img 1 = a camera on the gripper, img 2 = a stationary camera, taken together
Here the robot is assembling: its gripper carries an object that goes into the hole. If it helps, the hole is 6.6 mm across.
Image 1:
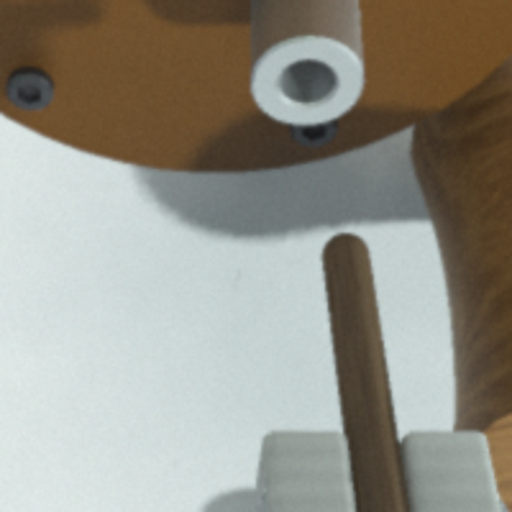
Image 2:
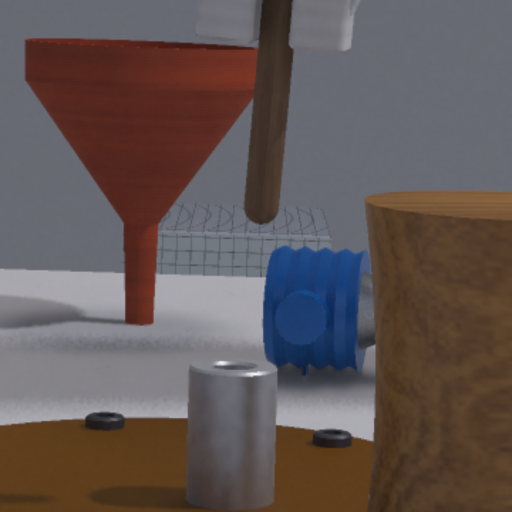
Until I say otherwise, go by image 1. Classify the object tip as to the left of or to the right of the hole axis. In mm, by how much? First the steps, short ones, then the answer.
Tip at [343, 239], hole at [307, 84]
Gap along the axis ≈ 22.0 mm
Pushed straight in, it lands at [335, 106]
Its miss has a component of 27.6 px to the right
Scale that way ≈ 8.47 px/mm
Offset = 27.6 / 8.47 = 3.3 mm
Answer: 3.3 mm right
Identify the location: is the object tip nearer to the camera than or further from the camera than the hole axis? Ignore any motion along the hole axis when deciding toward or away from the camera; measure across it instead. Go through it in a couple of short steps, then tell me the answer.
Image 1: tip at [343, 239], hole at [307, 84]
Image 2: tip at [259, 223], hole at [233, 365]
Let g be the gap along the axis, d the offset away from image 1's camera, and s the offset to the right in image 1
s ≈ 3.3 mm
In image 1 it looks 16.9 mm out along the axis: 0.64 g + 0.77 d - 0.01 s = 16.9
In image 2 it looks 21.0 mm out along the axis: 0.98 g - 0.18 d = 21.0
Solving: g = 22.1 mm, d = 3.6 mm
Answer: Further
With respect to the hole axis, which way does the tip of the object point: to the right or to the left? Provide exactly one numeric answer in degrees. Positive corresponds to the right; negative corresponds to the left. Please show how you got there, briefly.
Tip at [343, 239]
30 mm back along its center line: [376, 473]
If it were straight, that would be at [356, 469]
The difference has a component of 19.8 px to the right
At about 10.7 px/mm, that's 19.8 / 10.7 = 1.9 mm
Its tail end leans asin(1.9 / 30) = 4° that way, so its tip points to the left
Answer: -4
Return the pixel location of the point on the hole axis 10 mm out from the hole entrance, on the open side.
[309, 141]
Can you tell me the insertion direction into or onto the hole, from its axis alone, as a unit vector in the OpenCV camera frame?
[0.07, -0.77, 0.63]
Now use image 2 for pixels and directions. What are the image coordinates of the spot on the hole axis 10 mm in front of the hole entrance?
[235, 300]
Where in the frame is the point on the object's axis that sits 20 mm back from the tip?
[272, 88]
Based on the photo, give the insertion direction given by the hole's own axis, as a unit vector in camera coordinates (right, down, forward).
[-0.04, 0.98, 0.19]
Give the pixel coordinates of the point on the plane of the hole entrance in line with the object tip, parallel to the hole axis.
[255, 370]
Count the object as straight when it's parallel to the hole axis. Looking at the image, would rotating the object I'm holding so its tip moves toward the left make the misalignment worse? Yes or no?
Yes
